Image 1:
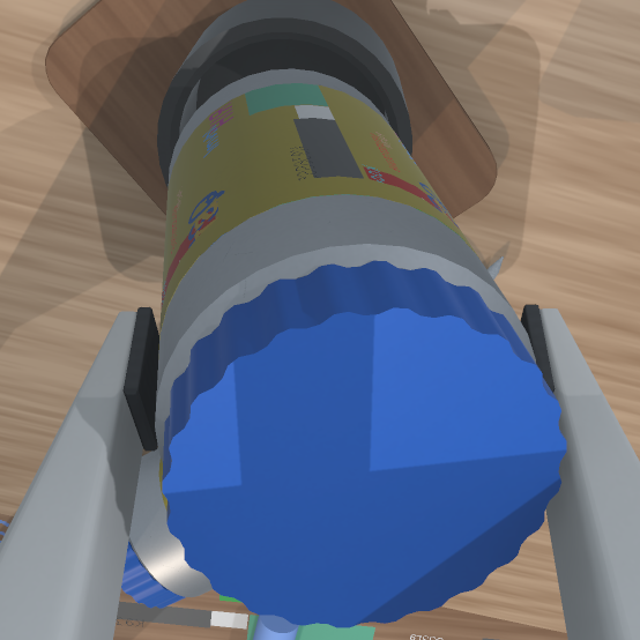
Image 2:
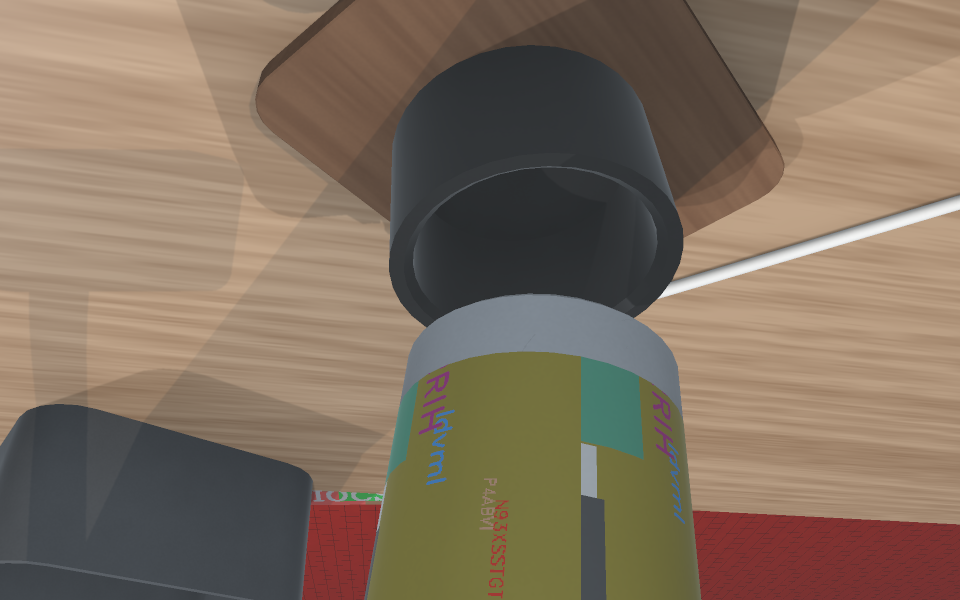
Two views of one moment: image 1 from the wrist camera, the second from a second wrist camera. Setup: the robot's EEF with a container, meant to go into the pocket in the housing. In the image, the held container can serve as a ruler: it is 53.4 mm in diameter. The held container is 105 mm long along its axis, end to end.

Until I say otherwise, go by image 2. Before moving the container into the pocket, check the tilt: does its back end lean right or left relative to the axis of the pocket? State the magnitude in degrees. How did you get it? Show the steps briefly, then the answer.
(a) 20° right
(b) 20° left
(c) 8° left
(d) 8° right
Leading end at (540, 372)
30 mm back along its center line: (534, 515)
If it were straight, that would be at (559, 515)
The difference has a component of 24.6 px left
At about 5.72 px/mm, that's 24.6 / 5.72 = 4.3 mm
Its back end leans asin(4.3 / 30) = 8° that way, so its leading end points right
Answer: c
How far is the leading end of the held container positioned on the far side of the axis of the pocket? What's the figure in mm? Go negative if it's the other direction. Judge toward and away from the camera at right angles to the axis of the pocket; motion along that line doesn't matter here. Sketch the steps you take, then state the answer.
Image 2: leading end at (540, 372), pocket at (535, 267)
Image 1: leading end at (286, 185), pocket at (284, 151)
Let g be the gap along the axis, d the offset away from image 2's camera, and s the offset to the right in image 2
s ≈ -2.0 mm
In image 2 it looks 21.0 mm out along the axis: 0.75 g + 0.66 d + 0.01 s = 21.0
In image 1 it looks 7.5 mm out along the axis: 0.32 g - 0.91 d + 0.26 s = 7.5
Solving: g = 27.3 mm, d = 0.8 mm
Answer: 0.8
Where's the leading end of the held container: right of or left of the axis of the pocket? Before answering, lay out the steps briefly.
Leading end at (540, 372), pocket at (535, 267)
Gap along the axis ≈ 27.2 mm
Pushed straight in, it lands at (527, 270)
Its miss has a component of 8.8 px left
Scale that way ≈ 4.48 px/mm
Offset = 8.8 / 4.48 = 2.0 mm
Answer: left
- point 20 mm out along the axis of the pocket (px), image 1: (280, 178)
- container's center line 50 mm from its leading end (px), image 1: (314, 285)
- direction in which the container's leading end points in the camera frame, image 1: [-0.13, -0.50, 0.85]
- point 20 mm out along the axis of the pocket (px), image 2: (546, 339)
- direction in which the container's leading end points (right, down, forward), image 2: [0.09, -0.76, 0.64]
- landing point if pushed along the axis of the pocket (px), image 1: (291, 147)
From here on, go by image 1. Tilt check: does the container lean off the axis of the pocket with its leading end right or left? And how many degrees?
left, 8°
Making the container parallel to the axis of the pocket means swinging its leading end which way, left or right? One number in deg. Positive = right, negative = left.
8
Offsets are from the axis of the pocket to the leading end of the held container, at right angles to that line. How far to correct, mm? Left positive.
1.7 mm
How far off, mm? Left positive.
-1.7 mm
